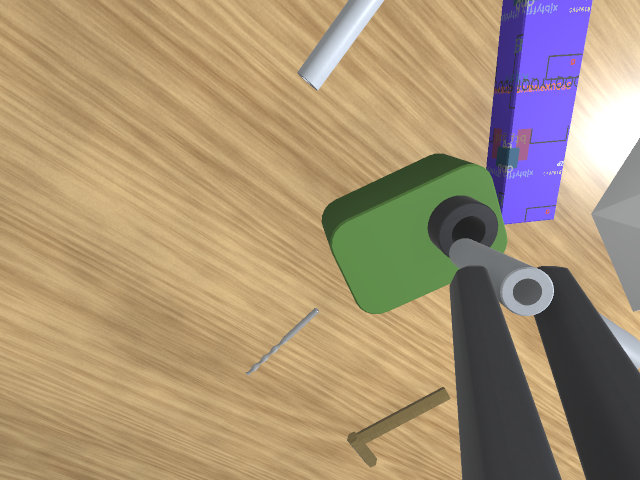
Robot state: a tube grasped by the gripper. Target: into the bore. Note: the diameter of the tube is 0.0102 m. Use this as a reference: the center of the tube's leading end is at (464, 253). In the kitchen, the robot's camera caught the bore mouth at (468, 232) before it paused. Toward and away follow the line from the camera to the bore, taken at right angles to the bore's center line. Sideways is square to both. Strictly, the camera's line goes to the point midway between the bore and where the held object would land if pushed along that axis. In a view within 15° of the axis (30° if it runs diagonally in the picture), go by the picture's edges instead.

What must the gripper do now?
Swing the tube's back end 2.9° toward the bottom of the picture and 19.7° to the far side, pivoting on its leading end. Shift the tube 6.4 mm toward the top of the picture and 3.2 mm to the far side. Then slide it straight in.
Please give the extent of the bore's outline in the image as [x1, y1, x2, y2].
[451, 216, 485, 249]
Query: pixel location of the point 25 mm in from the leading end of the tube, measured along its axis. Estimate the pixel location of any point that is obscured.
(486, 266)
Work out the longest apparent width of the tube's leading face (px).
31
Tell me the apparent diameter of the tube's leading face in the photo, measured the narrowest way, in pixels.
29
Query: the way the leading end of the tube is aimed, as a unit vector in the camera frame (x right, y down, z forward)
[0.13, -0.13, 0.98]
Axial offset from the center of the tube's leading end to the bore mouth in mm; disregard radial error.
10.6 mm
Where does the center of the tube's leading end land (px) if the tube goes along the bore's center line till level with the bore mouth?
(451, 242)
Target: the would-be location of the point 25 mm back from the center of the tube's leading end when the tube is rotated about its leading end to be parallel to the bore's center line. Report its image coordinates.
(506, 287)
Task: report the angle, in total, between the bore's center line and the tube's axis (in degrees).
20.0
